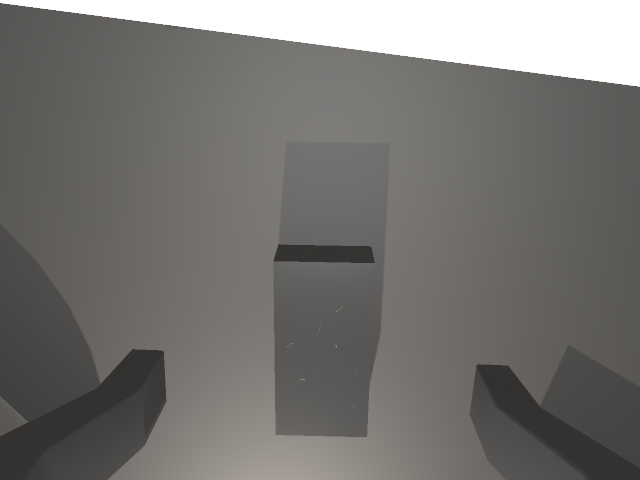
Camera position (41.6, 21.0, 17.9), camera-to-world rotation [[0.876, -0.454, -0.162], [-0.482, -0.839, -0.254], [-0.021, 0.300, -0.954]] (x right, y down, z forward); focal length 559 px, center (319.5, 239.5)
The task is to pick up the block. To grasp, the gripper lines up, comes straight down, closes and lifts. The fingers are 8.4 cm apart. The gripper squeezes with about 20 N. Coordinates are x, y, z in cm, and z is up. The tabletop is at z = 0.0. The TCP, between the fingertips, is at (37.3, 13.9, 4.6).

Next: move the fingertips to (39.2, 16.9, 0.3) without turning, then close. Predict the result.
The fingers miss it, and close on air.
